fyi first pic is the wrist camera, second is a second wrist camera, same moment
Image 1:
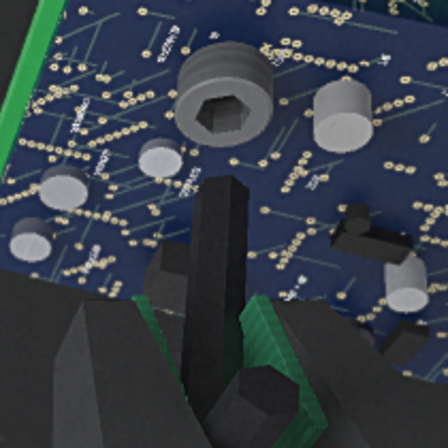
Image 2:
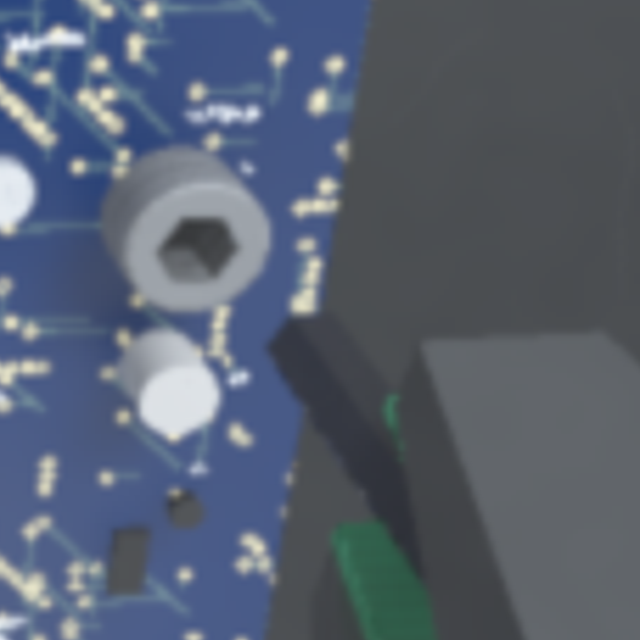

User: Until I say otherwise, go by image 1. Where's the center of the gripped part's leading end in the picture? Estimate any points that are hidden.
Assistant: [221, 190]
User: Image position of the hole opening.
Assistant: [222, 114]
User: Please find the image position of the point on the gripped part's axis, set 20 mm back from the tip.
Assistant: [215, 296]
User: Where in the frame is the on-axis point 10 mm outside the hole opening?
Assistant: [220, 158]
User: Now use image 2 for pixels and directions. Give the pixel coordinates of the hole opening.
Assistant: [197, 250]
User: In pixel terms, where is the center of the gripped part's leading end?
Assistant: [305, 342]
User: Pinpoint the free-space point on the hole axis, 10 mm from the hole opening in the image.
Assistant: [231, 297]
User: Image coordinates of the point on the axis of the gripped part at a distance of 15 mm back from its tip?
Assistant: [368, 431]
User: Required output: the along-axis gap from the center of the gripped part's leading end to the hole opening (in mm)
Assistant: 20.2
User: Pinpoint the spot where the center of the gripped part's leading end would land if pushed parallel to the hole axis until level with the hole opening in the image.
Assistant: [230, 243]
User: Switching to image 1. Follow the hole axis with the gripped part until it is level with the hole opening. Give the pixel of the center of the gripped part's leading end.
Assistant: [226, 98]
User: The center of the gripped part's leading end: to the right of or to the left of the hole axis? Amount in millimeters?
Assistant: 0.4 mm right
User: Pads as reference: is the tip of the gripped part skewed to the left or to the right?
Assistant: right
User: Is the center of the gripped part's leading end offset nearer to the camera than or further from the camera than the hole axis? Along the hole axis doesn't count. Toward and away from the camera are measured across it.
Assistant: nearer
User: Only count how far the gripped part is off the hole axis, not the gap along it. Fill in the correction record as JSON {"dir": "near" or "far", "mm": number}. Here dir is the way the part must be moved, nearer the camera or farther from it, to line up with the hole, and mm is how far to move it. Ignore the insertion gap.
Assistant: {"dir": "far", "mm": 2.9}
